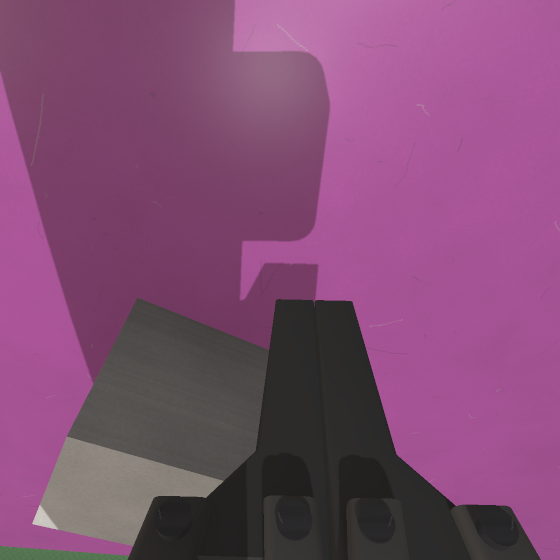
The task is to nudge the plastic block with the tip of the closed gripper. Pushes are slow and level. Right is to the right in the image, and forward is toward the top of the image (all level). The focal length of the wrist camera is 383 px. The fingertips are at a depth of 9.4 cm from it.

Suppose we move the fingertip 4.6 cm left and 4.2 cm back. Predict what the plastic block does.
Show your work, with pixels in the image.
The push goes from (311, 336) to (156, 429).
In the image, it goes mostly left.
The center of mass is at (163, 429). Projected to the push's height, it's at (155, 457).
The push's line passes above the center of mass.
Pushing left, above the center of mass, turns it counterclockwise.
Answer: It slides, and turns counterclockwise by about 15° (seen from above).
